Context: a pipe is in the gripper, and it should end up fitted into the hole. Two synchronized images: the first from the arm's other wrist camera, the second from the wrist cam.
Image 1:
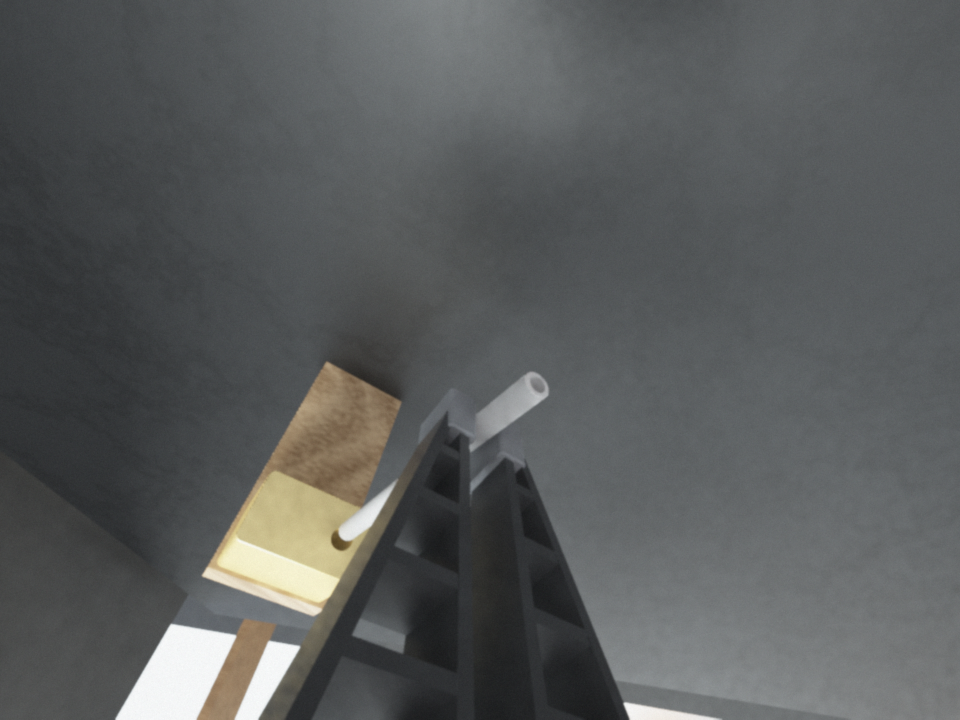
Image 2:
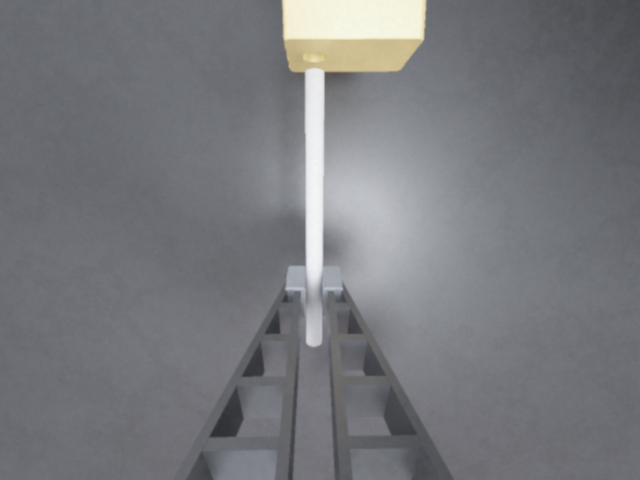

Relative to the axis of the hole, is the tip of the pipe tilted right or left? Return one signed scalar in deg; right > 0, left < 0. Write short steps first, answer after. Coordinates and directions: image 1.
Tip at (347, 531)
50 mm back along its center line: (404, 487)
If it were straight, that would be at (401, 486)
The difference has a component of 2.7 px right
At about 2.76 px/mm, that's 2.7 / 2.76 = 1.0 mm
Its tail end leans asin(1.0 / 50) = 1° that way, so its tip points left
=> -1
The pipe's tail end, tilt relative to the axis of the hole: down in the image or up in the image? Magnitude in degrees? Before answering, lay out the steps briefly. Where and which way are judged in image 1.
Tip at (347, 531)
50 mm back along its center line: (404, 487)
If it were straight, that would be at (401, 486)
The difference has a component of 0.1 px down in the image
At about 2.79 px/mm, that's 0.1 / 2.79 = 0.0 mm
Its tail end leans asin(0.0 / 50) = 0° that way
=> 0°
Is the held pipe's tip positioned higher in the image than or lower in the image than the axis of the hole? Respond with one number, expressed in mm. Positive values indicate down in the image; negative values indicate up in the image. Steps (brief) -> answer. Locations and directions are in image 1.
Tip at (347, 531), hole at (341, 539)
Gap along the axis ≈ 4.6 mm
Pushed straight in, it lands at (343, 534)
Its miss has a component of 5.0 px up in the image
Scale that way ≈ 2.49 px/mm
Offset = 5.0 / 2.49 = 2.0 mm
=> -2.0
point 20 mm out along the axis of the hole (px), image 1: (360, 524)
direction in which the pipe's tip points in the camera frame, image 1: [-0.56, 0.53, 0.63]
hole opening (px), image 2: (314, 57)
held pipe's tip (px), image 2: (314, 72)
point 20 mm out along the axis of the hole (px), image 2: (315, 112)
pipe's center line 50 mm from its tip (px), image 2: (314, 198)
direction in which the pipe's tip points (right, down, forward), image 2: [0.01, -0.98, -0.22]
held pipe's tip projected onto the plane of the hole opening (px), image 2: (314, 59)
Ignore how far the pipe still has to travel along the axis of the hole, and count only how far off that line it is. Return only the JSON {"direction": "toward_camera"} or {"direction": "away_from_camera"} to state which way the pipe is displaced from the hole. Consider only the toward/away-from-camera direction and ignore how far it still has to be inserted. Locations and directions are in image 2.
{"direction": "away_from_camera"}
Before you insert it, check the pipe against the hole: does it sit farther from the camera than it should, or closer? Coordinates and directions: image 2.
Farther
